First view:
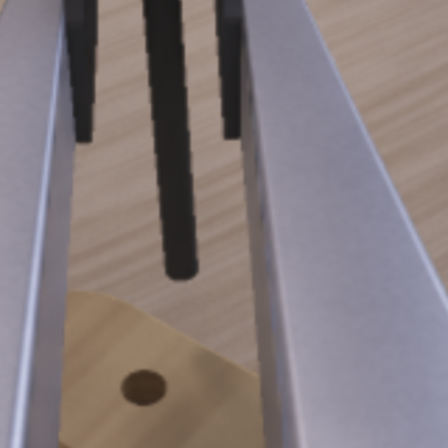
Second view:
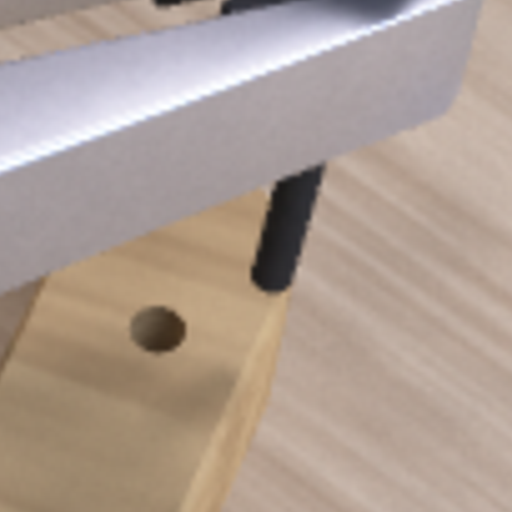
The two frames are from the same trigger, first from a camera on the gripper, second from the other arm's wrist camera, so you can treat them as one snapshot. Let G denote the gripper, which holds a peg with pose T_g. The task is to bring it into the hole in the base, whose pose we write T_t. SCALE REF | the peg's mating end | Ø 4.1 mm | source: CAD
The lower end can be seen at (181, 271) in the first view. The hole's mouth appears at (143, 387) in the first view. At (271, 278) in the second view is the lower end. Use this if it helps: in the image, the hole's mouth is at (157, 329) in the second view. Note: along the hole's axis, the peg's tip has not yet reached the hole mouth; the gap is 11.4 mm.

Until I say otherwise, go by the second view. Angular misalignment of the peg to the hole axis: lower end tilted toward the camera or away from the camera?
Toward
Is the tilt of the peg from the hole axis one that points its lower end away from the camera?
No
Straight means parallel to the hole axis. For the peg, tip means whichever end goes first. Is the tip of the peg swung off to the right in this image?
No.
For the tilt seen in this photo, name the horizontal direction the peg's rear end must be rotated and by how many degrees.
Left, 3°
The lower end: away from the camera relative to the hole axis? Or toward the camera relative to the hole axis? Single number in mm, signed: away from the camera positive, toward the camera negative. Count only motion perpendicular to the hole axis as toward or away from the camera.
-0.7
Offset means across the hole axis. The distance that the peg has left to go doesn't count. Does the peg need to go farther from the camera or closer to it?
Farther from the camera, by 0.7 mm.
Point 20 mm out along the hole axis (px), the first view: (137, 279)
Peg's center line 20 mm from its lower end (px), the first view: (172, 141)
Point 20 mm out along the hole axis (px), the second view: (174, 202)
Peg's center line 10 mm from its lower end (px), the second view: (290, 208)
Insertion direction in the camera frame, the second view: [0.03, 0.45, 0.89]
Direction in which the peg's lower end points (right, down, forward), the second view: [-0.04, 0.50, 0.87]
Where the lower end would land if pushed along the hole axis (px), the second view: (258, 349)
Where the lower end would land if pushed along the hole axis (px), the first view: (183, 331)
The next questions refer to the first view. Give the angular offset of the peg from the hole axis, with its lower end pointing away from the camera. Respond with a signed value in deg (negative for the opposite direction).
-5
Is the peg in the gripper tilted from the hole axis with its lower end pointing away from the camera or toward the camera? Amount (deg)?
Toward, 5 deg
